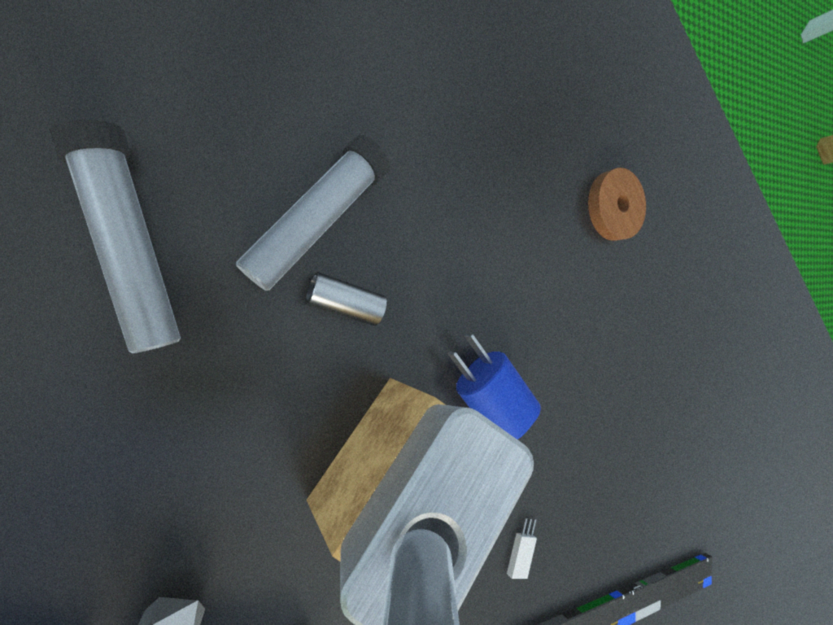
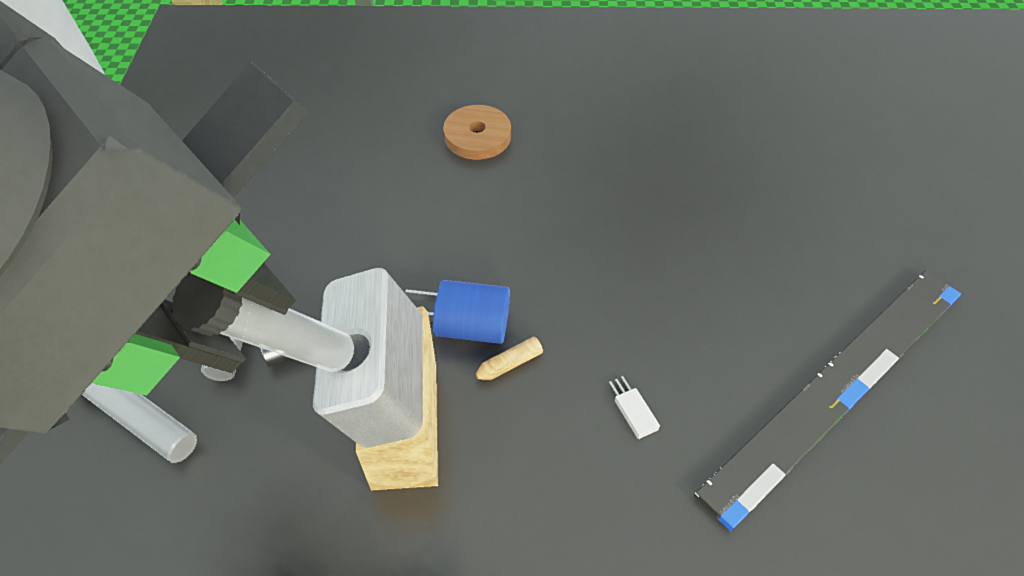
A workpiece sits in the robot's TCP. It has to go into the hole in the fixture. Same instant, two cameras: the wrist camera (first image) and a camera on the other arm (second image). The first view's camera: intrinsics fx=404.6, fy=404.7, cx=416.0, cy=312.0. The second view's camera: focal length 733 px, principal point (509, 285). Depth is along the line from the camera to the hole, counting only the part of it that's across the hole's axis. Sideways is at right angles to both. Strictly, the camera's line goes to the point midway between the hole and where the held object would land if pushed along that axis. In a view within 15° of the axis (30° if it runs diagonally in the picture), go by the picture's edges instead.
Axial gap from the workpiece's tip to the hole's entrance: 3.3 mm

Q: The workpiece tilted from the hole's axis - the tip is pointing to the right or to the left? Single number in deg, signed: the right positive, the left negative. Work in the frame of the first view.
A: 15

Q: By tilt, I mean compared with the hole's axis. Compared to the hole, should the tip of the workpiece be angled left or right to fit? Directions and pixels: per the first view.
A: Left.
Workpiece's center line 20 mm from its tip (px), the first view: (420, 612)
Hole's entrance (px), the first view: (431, 552)
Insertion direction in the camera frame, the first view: [-0.18, 0.19, 0.97]
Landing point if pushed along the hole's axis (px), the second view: (341, 356)

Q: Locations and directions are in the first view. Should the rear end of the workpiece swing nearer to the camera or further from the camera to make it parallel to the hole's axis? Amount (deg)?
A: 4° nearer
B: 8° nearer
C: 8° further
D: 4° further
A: A

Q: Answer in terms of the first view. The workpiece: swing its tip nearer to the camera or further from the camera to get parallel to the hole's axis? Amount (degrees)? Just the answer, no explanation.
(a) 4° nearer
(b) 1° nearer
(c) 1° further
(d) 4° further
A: d
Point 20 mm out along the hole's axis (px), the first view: (450, 586)
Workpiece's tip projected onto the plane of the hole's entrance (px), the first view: (418, 552)
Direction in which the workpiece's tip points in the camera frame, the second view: [0.36, 0.30, 0.88]
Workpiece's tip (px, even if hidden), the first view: (421, 557)
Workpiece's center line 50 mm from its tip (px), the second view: (251, 318)
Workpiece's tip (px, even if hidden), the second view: (337, 352)
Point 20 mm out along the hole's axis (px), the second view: (321, 324)
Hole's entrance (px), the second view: (348, 349)

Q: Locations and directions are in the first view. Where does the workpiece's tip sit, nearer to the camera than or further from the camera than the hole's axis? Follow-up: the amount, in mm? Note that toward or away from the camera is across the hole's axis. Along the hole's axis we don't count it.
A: Nearer, 1.8 mm
